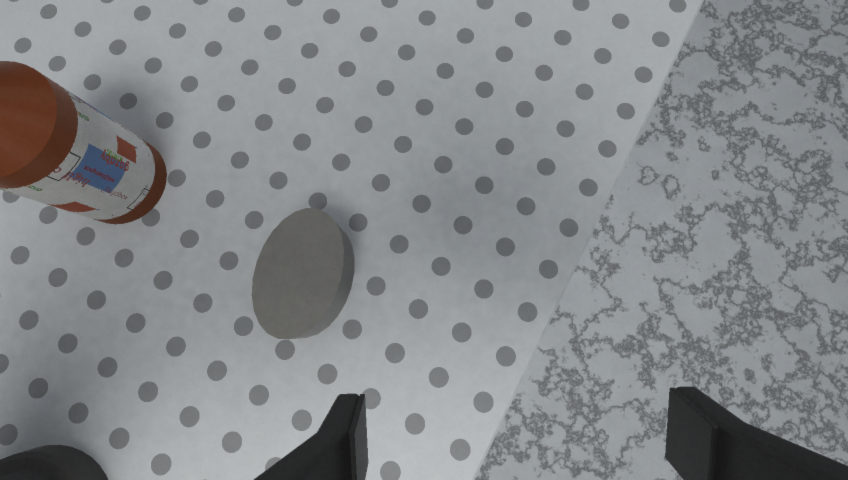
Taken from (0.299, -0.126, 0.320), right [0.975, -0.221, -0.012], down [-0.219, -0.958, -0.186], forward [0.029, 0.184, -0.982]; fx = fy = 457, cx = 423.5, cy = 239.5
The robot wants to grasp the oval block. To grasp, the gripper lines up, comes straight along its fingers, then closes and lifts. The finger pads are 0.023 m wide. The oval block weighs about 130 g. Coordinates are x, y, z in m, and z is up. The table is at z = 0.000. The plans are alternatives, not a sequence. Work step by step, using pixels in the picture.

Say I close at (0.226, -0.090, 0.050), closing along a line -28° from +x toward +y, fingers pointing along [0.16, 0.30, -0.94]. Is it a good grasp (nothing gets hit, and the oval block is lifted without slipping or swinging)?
Open fingertips: (222, 273) and (369, 313)
Their height above the table: 0.050 m
Way in: clear.
Between the pads: nothing. They close 0.005 m short of it.
Answer: No.

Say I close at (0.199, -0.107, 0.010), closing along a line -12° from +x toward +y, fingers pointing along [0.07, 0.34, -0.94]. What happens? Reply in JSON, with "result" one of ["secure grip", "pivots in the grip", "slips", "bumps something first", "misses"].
Open fingertips: (209, 332) and (346, 329)
Their height above the table: 0.010 m
Way in: clear.
The fingers overlap it by 0.031 m from their tips.
They meet a corner or a slope.
That's too steep for friction to hold.
Answer: {"result": "slips"}

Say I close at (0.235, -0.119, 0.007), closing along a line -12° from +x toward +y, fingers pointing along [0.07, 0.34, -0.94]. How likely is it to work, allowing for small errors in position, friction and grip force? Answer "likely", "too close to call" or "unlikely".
Open fingertips: (267, 339) and (404, 336)
Their height above the table: 0.007 m
Way in: clear.
The fingers overlap it by 0.030 m from their tips.
They only catch its edge, so the first finger pushes it aside.
Answer: unlikely

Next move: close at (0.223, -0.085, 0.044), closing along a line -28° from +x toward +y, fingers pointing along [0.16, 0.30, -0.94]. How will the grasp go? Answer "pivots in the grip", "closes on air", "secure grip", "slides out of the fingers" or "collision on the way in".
Open fingertips: (221, 268) and (365, 307)
Their height above the table: 0.044 m
Way in: clear.
The fingers overlap it by 0.001 m from their tips.
They meet a corner or a slope.
That's too steep for friction to hold.
Answer: slides out of the fingers

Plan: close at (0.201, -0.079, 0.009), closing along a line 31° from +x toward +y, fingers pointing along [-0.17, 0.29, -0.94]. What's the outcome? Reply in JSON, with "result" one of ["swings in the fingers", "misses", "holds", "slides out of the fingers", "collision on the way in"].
Open fingertips: (222, 337) and (325, 244)
Their height above the table: 0.009 m
Way in: a finger hits the oval block at (343, 259).
Answer: {"result": "collision on the way in"}
